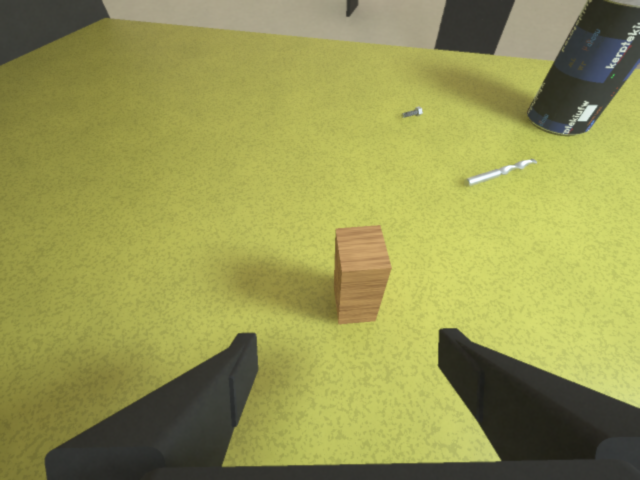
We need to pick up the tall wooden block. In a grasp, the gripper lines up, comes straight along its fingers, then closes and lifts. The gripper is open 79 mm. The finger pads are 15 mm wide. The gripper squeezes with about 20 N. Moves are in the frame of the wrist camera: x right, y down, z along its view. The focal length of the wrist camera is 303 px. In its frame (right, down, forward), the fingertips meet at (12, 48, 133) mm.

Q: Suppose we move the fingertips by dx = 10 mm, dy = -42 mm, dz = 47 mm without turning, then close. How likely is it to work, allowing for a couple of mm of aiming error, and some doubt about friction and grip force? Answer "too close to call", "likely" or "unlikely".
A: likely

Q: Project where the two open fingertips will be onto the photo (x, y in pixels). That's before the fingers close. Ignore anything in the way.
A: (291, 253) and (424, 249)
